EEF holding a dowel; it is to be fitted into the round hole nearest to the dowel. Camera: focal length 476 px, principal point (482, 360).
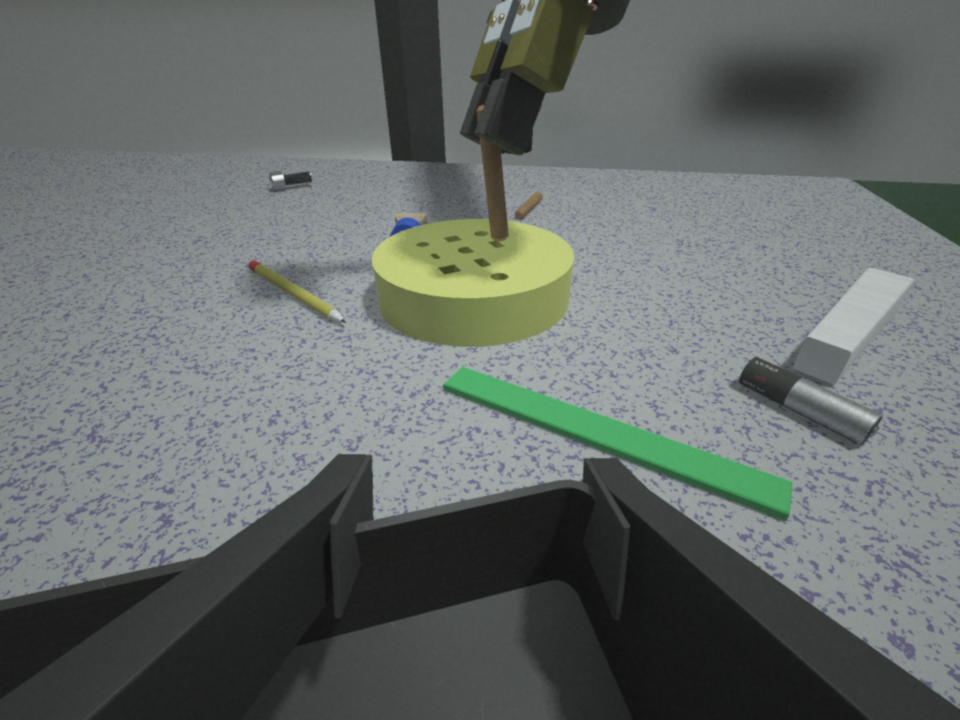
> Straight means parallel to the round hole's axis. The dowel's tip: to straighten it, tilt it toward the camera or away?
Away, by 6°.
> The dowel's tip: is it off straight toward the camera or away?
Toward, by 6°.
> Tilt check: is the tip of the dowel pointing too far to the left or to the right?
right
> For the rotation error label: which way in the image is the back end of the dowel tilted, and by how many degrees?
Left, 7°
